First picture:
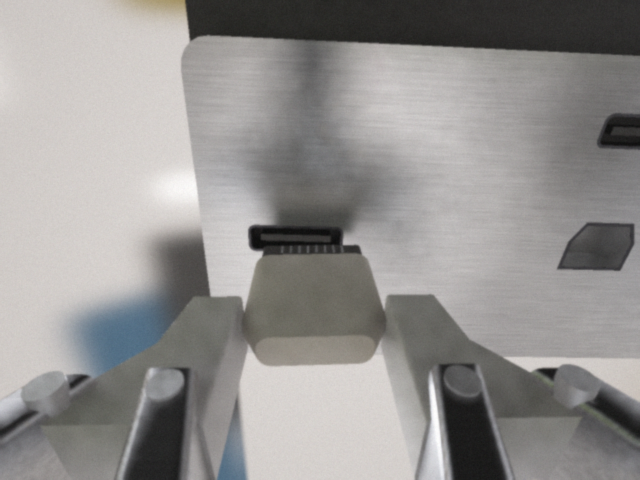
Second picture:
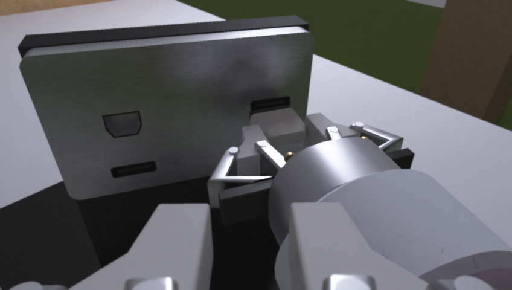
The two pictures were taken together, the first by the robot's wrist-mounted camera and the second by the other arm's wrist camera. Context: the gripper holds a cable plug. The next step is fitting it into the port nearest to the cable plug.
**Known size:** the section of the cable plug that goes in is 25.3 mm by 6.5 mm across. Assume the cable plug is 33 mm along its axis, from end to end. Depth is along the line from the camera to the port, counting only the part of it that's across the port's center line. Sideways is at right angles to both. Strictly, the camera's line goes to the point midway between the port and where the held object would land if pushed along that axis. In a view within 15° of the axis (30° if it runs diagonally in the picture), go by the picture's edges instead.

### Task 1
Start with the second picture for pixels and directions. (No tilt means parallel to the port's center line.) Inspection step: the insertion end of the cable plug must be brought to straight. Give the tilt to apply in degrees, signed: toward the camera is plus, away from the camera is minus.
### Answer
2°

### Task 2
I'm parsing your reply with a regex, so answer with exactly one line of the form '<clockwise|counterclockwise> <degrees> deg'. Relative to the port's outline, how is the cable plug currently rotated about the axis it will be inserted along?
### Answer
counterclockwise 2 deg

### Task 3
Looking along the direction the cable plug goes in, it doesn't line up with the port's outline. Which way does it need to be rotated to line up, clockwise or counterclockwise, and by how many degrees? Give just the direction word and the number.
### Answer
clockwise 2

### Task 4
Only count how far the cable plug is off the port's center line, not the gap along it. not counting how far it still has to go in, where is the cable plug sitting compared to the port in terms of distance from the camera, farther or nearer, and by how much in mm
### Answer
nearer, 2.5 mm

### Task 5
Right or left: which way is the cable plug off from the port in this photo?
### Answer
It's off to the left.
